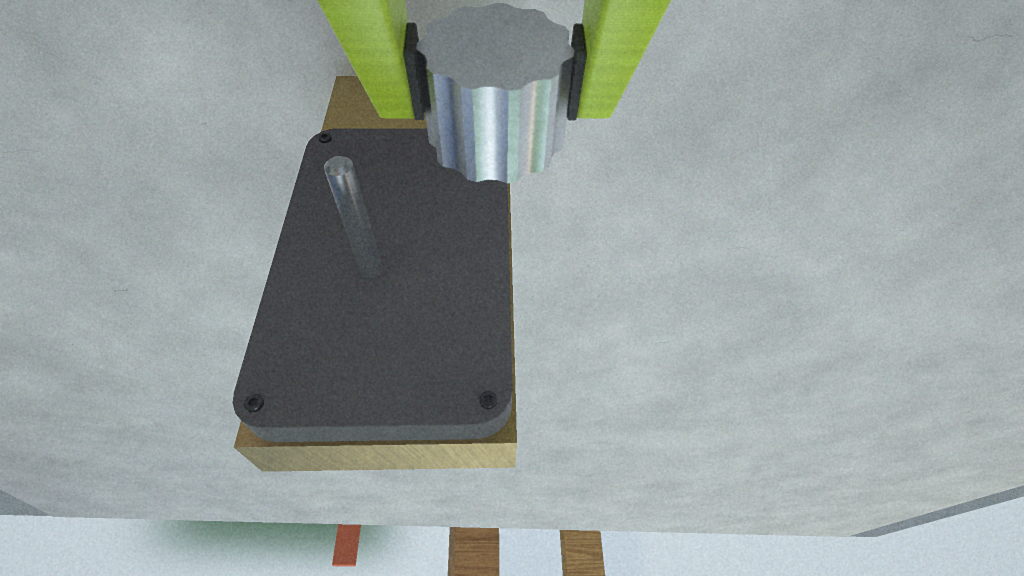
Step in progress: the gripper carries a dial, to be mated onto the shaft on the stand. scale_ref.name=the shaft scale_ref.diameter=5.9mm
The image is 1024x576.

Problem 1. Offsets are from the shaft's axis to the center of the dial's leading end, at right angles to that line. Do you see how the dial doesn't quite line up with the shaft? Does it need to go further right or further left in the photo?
It needs to go further left.

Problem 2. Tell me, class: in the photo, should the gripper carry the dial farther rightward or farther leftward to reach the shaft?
It should carry it farther leftward.

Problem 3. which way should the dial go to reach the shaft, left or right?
left

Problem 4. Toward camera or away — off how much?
6.9 mm toward the camera.

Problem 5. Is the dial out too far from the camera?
No

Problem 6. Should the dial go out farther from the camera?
Yes
